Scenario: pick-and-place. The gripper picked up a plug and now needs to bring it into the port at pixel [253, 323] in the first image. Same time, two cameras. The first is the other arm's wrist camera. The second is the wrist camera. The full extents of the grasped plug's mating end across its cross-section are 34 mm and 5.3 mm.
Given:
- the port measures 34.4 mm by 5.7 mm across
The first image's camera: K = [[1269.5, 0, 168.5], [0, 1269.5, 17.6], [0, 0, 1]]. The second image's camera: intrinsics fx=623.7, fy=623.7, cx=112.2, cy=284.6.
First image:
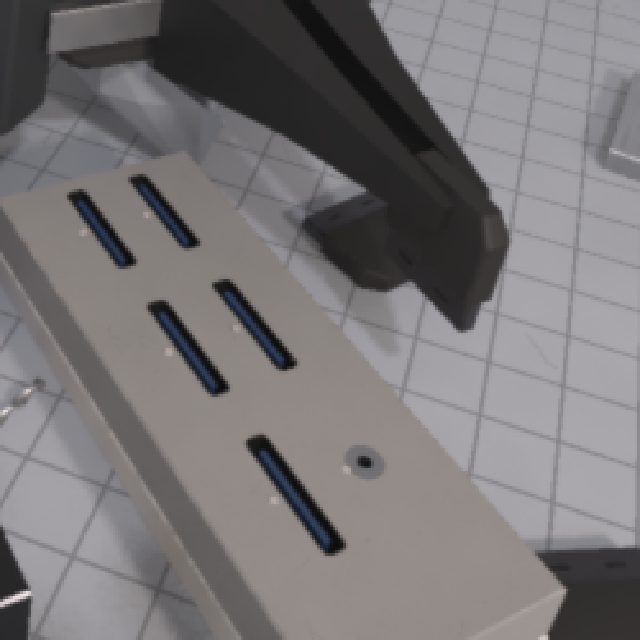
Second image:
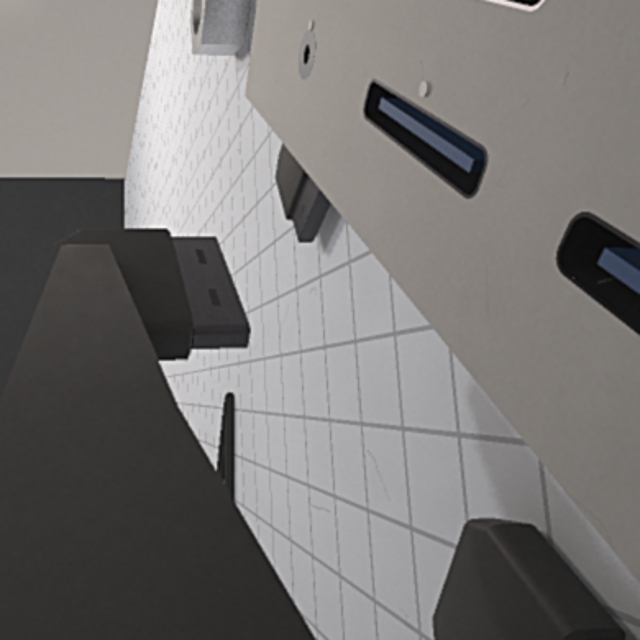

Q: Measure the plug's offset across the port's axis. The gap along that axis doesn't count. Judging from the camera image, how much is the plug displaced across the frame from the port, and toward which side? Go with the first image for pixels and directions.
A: 41.4 mm toward the right
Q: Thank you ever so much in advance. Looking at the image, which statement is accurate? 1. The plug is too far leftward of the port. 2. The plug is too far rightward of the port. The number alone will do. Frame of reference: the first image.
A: 2
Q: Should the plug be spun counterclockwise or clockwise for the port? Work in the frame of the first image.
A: Counterclockwise
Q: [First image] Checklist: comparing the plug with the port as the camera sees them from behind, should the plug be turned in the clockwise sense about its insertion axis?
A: No
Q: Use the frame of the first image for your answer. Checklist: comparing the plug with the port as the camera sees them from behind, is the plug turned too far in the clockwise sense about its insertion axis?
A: Yes
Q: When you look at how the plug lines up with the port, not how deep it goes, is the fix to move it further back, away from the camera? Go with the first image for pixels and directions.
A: No
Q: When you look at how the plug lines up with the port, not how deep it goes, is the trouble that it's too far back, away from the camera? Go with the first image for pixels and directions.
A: Yes
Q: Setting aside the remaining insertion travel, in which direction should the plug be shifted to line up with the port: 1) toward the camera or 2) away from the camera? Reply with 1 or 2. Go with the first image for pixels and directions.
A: 1
